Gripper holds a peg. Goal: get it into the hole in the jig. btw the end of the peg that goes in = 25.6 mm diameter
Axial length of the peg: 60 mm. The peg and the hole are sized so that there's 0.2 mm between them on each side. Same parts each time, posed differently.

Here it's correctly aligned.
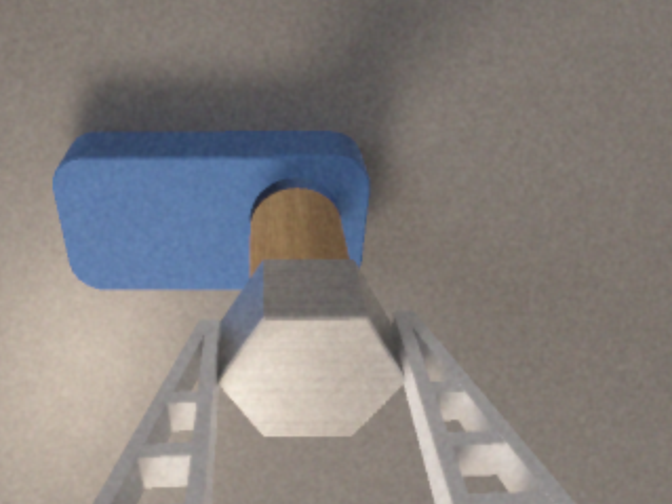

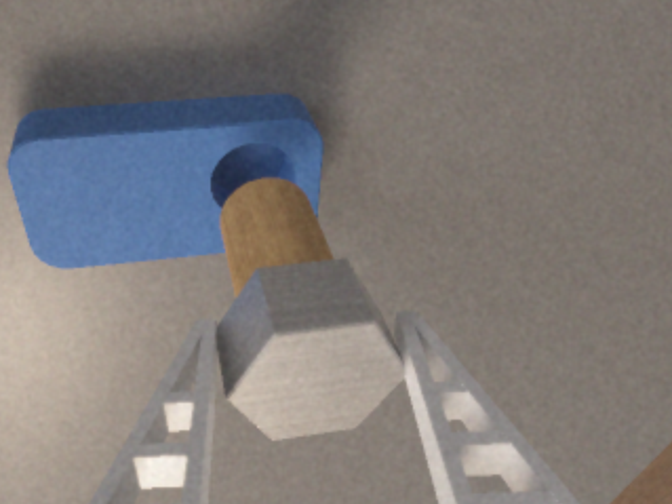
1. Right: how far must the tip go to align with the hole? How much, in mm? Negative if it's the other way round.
-0.2
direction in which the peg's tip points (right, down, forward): [-0.18, -0.65, 0.74]
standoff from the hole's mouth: 18.9 mm

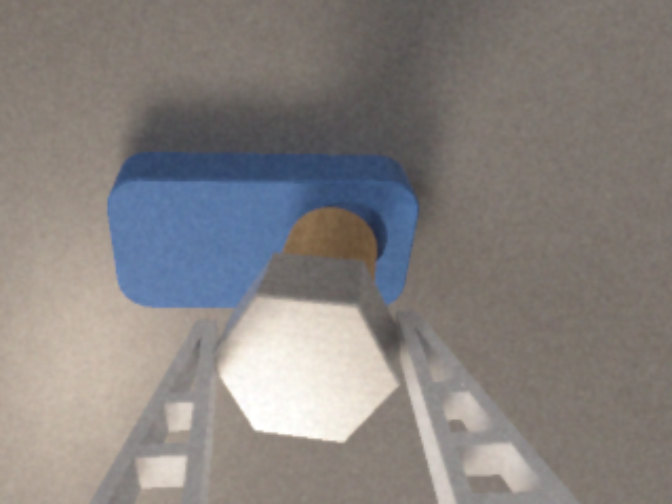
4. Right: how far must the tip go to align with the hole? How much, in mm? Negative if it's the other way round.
+3.8
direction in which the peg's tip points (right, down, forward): [0.19, -0.46, 0.87]
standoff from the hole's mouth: 6.1 mm

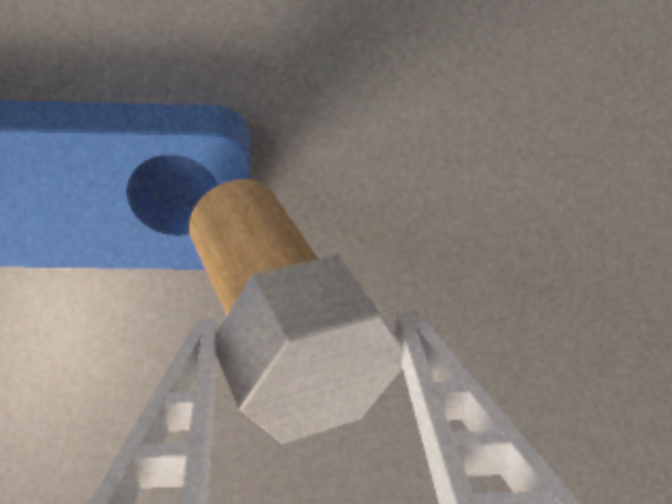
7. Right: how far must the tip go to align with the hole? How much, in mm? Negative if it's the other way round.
-17.2
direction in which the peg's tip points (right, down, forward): [-0.35, -0.63, 0.69]
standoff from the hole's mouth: 6.6 mm

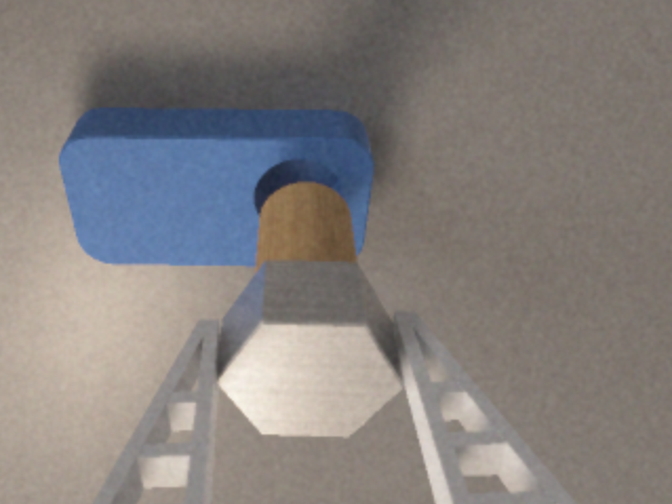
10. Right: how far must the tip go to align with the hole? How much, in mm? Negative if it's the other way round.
-1.6
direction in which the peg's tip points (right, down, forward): [0.04, -0.62, 0.78]
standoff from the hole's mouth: 10.7 mm

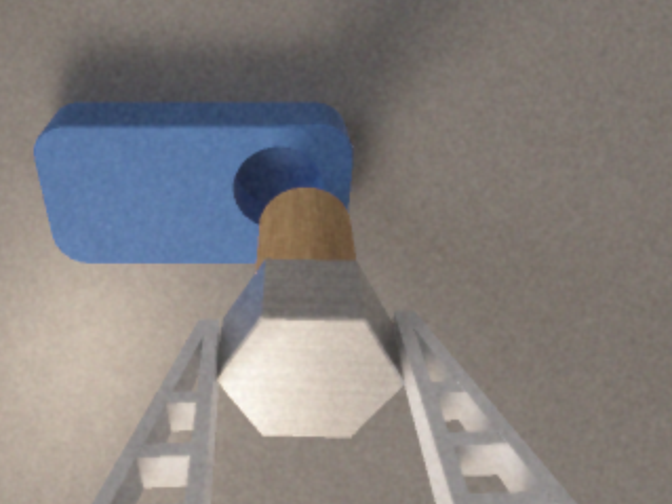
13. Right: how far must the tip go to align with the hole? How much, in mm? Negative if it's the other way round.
-6.5
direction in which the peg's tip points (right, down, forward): [0.04, -0.59, 0.81]
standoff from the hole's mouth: 10.3 mm
